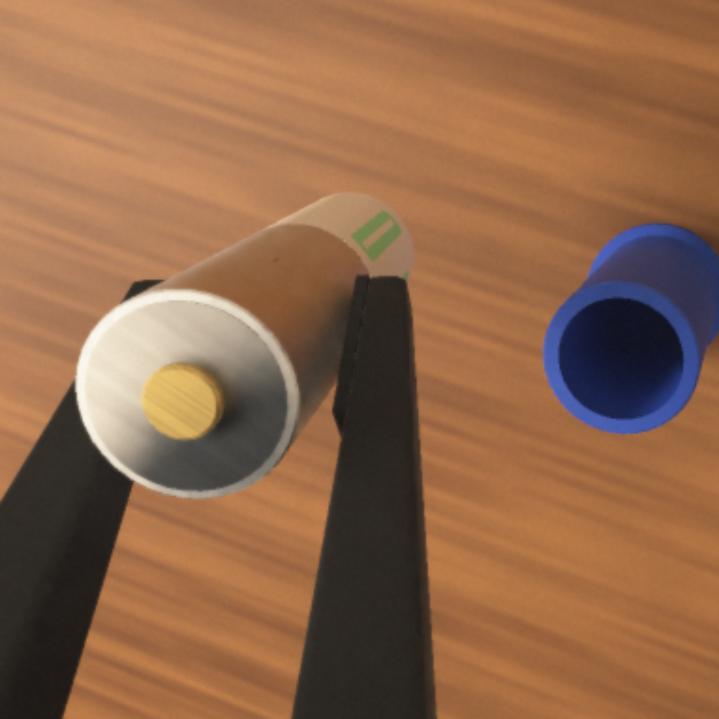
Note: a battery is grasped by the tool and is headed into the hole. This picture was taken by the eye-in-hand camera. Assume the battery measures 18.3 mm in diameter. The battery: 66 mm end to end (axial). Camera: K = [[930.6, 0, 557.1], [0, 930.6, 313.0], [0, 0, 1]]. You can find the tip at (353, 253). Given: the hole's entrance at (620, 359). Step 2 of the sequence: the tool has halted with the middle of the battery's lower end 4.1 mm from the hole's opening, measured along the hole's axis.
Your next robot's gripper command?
Tilt the battery's back end 13° left, pivoting on its tip. Shift the battery 39.9 mm right and 15.1 mm down in the image. Then push it straight in.

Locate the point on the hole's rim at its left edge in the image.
(558, 355)

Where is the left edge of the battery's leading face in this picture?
(291, 253)

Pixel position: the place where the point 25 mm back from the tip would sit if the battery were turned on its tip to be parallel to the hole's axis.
(266, 287)

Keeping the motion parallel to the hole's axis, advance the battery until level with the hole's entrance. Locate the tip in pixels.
(364, 248)
